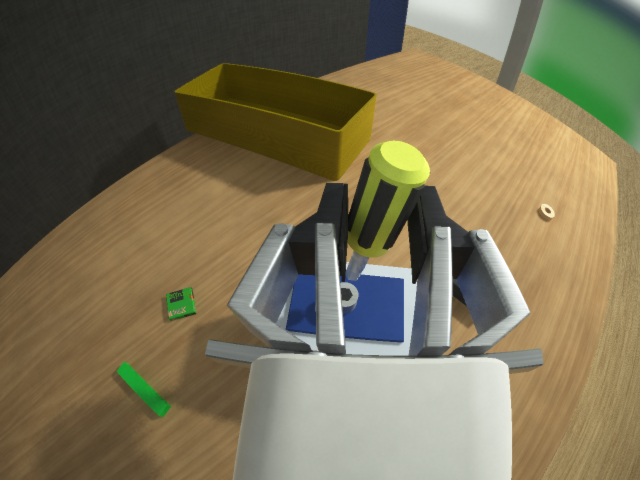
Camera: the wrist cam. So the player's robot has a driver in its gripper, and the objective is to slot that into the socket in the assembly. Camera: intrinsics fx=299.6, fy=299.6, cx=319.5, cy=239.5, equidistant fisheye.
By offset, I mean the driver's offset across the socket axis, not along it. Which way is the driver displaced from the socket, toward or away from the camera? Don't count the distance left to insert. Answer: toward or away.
away
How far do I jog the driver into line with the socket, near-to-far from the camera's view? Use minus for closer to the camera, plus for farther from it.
-7.1 mm
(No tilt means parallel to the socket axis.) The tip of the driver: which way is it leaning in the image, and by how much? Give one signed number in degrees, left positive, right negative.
6°
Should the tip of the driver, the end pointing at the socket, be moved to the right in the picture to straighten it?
Yes
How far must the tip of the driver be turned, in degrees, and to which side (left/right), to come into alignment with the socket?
6 degrees, right
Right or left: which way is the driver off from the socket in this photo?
It's off to the right.
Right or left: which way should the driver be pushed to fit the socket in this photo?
It should be pushed to the left.
